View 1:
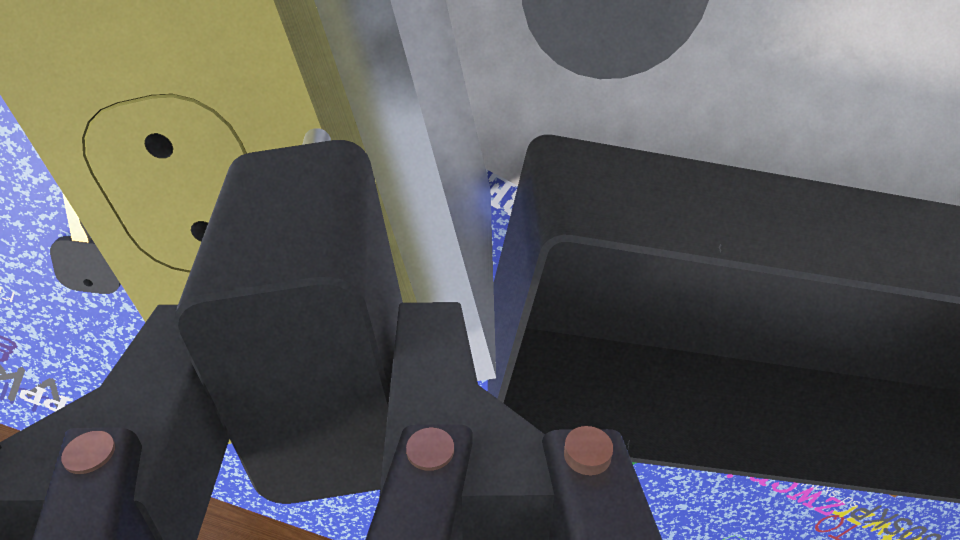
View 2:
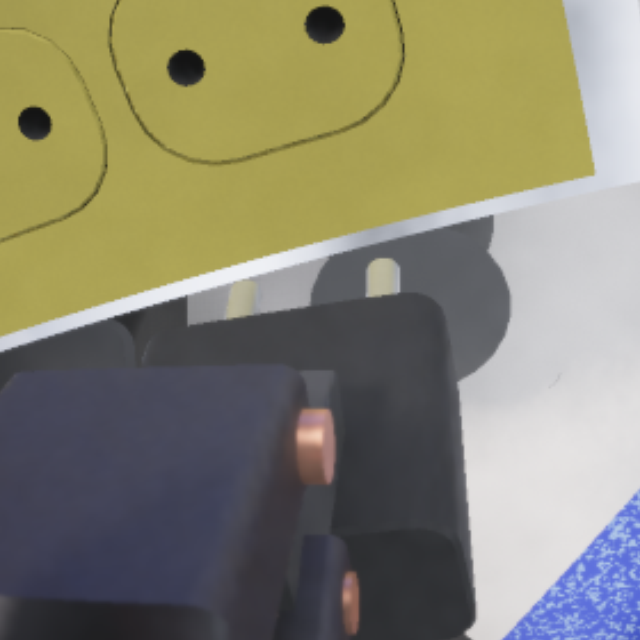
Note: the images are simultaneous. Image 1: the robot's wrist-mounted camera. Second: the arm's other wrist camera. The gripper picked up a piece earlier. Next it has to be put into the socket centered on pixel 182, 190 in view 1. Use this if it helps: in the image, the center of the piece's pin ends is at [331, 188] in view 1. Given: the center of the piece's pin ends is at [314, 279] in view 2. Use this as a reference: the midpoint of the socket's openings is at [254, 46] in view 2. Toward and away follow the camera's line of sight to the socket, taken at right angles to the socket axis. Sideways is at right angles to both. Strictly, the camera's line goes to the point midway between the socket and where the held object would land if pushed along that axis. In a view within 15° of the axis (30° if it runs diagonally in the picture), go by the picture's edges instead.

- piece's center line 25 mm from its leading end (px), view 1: [320, 273]
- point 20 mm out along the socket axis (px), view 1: [141, 250]
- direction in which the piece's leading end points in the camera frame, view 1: [-0.10, -0.59, 0.80]
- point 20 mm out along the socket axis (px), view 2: [228, 96]
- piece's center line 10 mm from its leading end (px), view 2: [308, 326]
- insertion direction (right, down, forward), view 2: [-0.08, -0.63, 0.78]
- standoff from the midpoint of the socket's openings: 8.9 mm
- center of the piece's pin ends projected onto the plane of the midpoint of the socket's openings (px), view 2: [318, 247]
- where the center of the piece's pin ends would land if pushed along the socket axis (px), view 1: [339, 164]
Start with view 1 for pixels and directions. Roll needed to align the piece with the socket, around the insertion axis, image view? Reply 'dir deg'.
ccw 6
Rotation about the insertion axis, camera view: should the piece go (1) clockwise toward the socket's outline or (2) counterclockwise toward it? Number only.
2
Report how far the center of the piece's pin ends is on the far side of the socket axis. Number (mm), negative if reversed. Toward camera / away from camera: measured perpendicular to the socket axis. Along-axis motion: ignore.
-21.1
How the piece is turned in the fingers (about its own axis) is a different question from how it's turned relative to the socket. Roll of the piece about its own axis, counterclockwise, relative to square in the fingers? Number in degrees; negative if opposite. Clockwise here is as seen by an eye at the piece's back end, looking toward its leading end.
+6
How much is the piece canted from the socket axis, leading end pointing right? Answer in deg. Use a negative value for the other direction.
-5
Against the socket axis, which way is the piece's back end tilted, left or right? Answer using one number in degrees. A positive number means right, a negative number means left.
+5
